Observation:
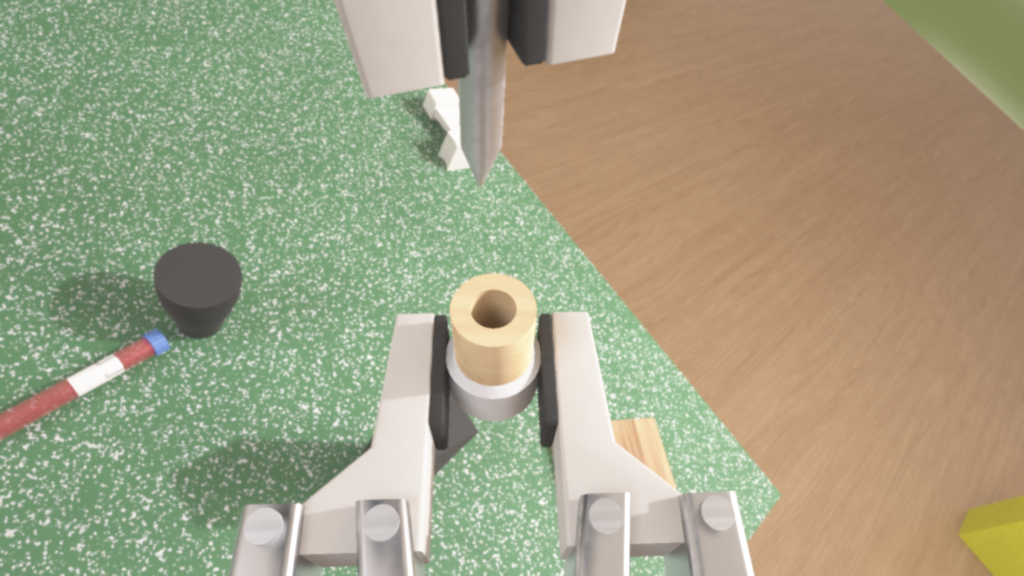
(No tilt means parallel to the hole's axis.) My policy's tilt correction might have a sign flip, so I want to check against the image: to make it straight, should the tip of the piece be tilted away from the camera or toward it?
The tip should be tilted toward the camera.
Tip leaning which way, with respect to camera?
Away from the camera.
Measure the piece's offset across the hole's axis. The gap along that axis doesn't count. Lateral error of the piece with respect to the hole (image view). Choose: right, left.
Left
